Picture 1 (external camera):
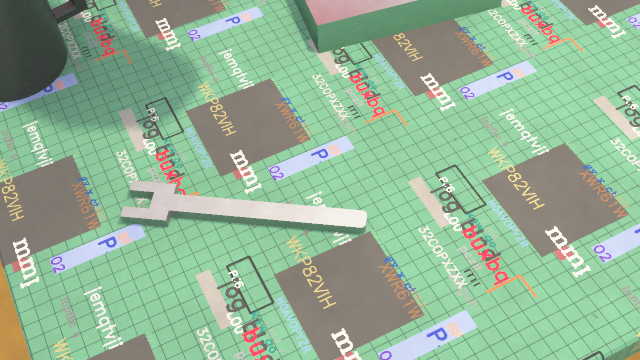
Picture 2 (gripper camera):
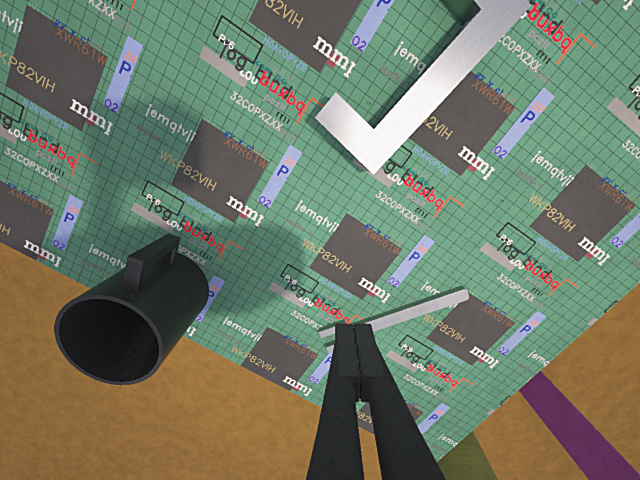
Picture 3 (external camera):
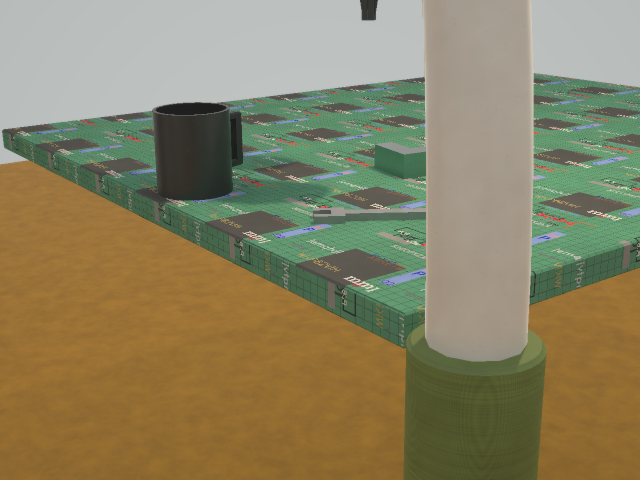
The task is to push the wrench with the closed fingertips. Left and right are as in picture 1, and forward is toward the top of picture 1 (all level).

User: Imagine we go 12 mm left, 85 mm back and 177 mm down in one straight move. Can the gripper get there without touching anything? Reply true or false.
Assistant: true
